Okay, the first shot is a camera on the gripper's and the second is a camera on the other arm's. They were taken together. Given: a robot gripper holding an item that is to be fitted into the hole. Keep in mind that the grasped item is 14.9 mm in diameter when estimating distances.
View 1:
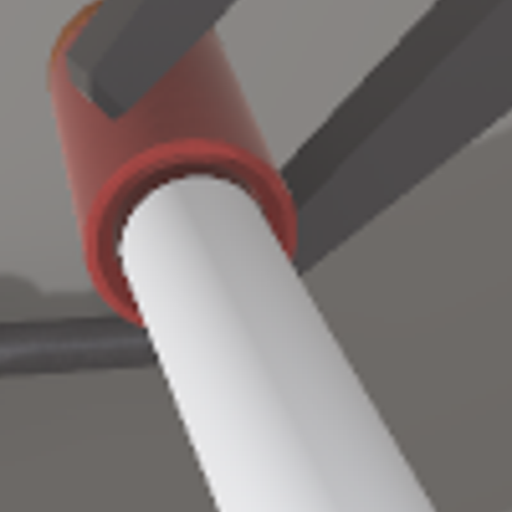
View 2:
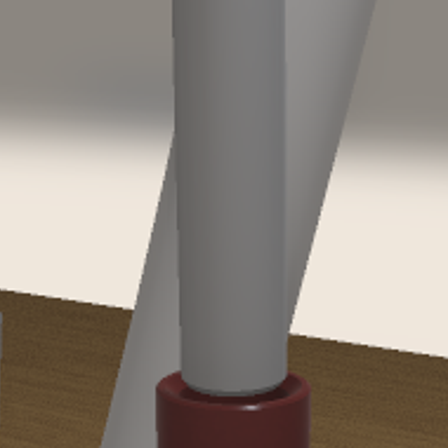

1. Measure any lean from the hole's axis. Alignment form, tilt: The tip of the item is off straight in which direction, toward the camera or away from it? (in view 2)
The tip is off straight by 3° away from the camera.
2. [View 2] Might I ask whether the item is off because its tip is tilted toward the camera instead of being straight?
No
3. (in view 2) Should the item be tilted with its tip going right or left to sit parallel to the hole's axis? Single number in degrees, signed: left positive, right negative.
1
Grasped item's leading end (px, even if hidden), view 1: (192, 241)
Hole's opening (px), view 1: (192, 240)
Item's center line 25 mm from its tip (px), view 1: (244, 348)
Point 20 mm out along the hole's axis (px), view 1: (221, 329)
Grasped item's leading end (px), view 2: (234, 380)
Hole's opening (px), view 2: (233, 383)
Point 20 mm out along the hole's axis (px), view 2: (233, 243)
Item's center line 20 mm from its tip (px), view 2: (232, 241)
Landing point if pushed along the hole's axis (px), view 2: (234, 383)
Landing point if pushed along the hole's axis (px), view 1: (192, 239)
